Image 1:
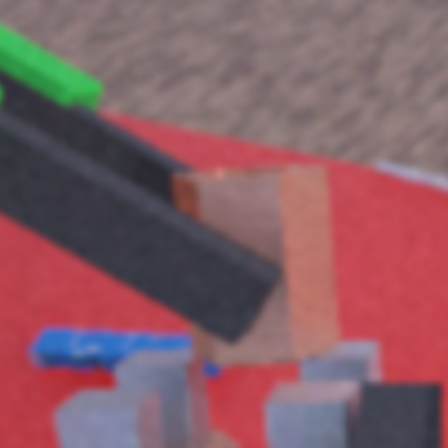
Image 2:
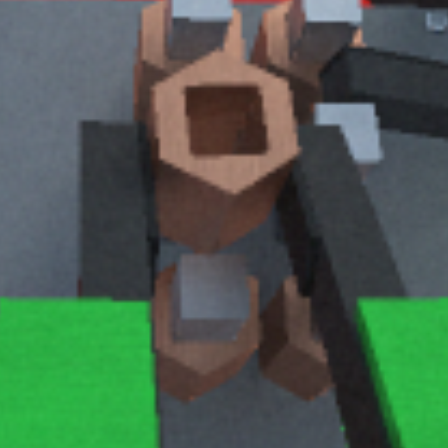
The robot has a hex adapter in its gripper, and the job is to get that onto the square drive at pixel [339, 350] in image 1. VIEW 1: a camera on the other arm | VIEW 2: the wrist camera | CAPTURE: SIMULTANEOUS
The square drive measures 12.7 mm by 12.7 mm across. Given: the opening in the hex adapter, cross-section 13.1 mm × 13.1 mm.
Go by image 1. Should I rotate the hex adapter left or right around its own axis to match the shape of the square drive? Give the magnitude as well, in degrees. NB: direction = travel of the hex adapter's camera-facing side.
left, 3°

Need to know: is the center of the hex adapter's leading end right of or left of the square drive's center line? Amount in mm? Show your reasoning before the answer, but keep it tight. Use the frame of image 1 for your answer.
Leading end at (265, 350), square drive at (339, 350)
Gap along the axis ≈ 0.2 mm
Pushed straight on, it lands at (265, 351)
Its miss has a component of 73.4 px left
Scale that way ≈ 5.69 px/mm
Offset = 73.4 / 5.69 = 12.9 mm
=> left, 12.9 mm

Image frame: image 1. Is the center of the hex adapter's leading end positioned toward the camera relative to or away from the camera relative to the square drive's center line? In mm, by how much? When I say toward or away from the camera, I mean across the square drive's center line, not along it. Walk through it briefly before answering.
Image 1: leading end at (265, 350), square drive at (339, 350)
Image 2: leading end at (202, 192), square drive at (208, 129)
Let g be the gap along the axis, d the offset away from image 1's camera, and s the offset to the right in image 1
s ≈ -12.9 mm
In image 1 it looks 1.0 mm out along the axis: 0.98 g + 0.21 d + 0.01 s = 1.0
In image 2 it looks 2.3 mm across the axis (right is positive): -0.88 d - 0.47 s = 2.3
Solving: g = 0.2 mm, d = 4.3 mm
=> away, 4.3 mm

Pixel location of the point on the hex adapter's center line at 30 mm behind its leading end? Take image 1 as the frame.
(249, 180)

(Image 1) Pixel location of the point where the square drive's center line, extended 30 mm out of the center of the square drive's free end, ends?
(325, 177)

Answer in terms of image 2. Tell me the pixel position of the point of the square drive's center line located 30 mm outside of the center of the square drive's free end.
(230, 53)

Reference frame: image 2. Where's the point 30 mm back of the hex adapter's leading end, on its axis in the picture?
(224, 123)

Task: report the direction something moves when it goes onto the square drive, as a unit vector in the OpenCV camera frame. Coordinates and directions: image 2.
[0.03, 0.46, 0.89]

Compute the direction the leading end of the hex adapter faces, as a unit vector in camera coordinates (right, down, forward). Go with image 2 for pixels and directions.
[0.03, 0.46, 0.89]

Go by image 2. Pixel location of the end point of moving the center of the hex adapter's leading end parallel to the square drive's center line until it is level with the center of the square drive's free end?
(202, 192)

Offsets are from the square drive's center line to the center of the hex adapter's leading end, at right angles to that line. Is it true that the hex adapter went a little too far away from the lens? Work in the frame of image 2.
No
